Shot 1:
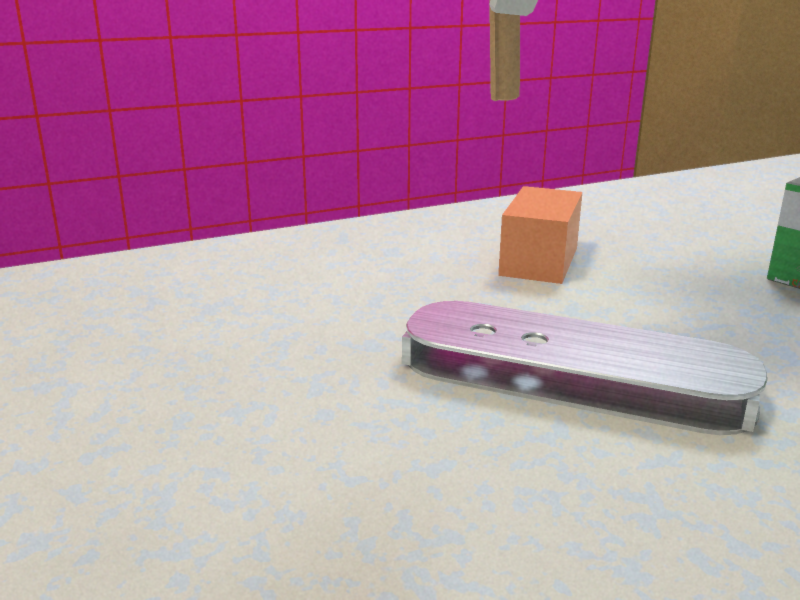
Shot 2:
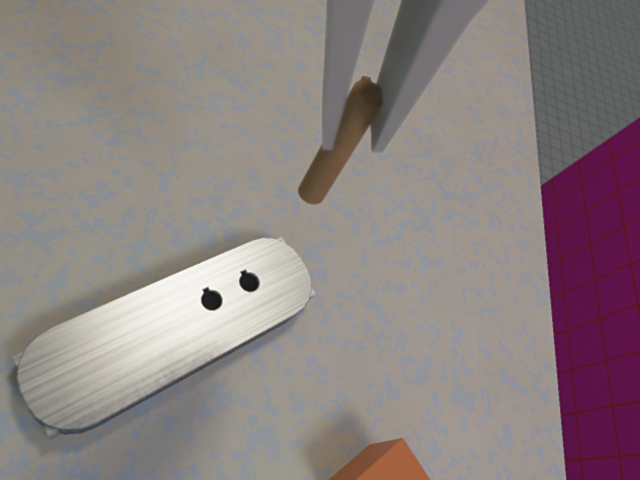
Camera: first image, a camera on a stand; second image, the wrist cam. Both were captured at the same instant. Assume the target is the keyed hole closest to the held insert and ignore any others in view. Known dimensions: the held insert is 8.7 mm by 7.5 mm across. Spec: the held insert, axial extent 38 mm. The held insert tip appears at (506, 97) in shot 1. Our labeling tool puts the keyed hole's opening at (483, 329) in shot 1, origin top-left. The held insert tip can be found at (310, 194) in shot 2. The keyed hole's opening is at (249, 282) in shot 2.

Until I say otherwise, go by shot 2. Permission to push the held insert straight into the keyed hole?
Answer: No. Swing the held insert's back end 6 deg down in the image, pivoting on its lower end. Twist it 32 deg counterclockwise, as seen from its back end. Move the held insert 2.5 mm right and 1.8 mm up in the image. Then slide it straight in.
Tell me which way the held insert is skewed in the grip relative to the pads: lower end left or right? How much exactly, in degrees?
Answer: 15 deg left
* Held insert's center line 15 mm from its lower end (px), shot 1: (505, 42)
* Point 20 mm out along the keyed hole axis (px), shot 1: (486, 271)
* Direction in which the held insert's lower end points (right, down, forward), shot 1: [0.07, 0.88, 0.47]
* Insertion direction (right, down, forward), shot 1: [-0.01, 0.92, 0.40]
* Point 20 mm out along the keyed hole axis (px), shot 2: (263, 262)
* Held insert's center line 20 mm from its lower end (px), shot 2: (338, 146)
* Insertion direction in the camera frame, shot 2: [-0.36, 0.42, 0.83]
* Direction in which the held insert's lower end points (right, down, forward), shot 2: [-0.34, 0.52, 0.79]
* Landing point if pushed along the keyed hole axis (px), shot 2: (243, 285)
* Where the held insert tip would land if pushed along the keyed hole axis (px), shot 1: (492, 330)
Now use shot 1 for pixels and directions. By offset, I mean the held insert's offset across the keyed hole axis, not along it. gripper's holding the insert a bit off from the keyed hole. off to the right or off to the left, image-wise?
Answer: to the right
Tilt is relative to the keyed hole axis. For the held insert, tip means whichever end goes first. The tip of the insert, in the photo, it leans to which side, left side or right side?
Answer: right
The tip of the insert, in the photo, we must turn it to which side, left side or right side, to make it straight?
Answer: left
